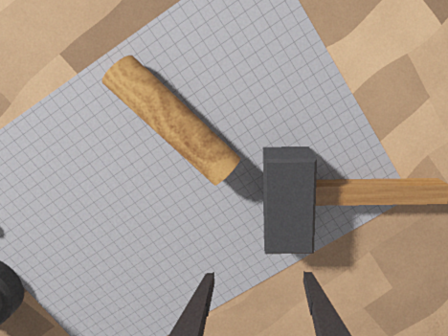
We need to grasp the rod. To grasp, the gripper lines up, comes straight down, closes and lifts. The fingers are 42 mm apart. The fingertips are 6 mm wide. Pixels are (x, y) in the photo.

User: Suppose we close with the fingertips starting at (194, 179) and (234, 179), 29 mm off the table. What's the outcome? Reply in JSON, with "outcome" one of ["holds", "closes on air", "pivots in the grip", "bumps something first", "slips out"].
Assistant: {"outcome": "slips out"}
